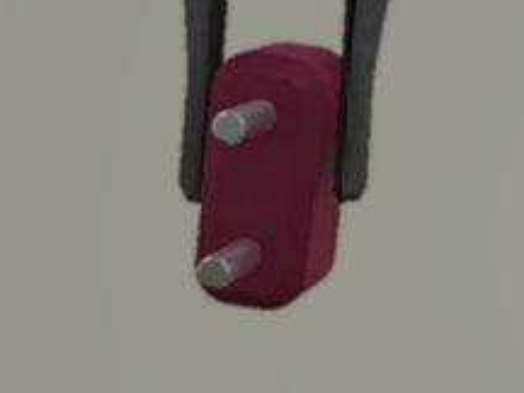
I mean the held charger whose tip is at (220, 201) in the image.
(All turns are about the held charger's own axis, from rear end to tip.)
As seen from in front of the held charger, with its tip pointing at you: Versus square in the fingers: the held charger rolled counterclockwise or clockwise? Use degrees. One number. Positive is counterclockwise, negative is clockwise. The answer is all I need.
-8.8
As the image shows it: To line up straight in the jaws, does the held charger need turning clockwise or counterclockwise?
Counterclockwise
